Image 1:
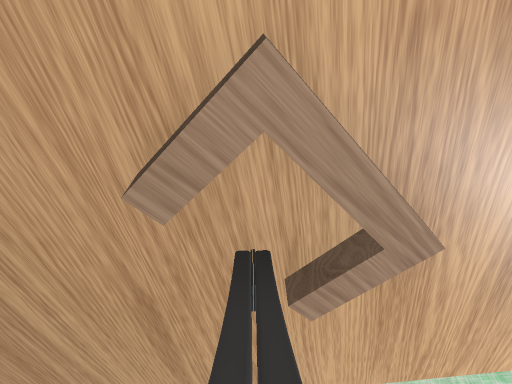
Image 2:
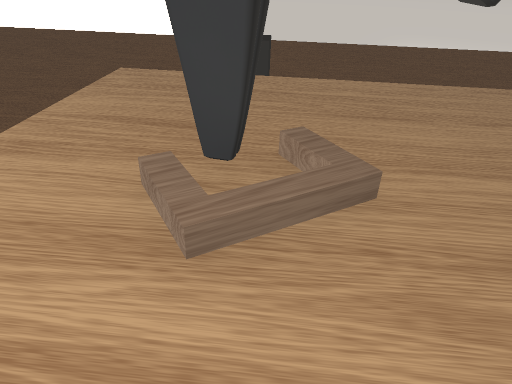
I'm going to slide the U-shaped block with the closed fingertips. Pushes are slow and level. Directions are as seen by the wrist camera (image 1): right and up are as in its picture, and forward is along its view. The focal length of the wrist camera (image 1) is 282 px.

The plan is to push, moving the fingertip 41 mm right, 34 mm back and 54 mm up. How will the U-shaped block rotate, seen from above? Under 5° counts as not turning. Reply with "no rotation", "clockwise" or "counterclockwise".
no rotation
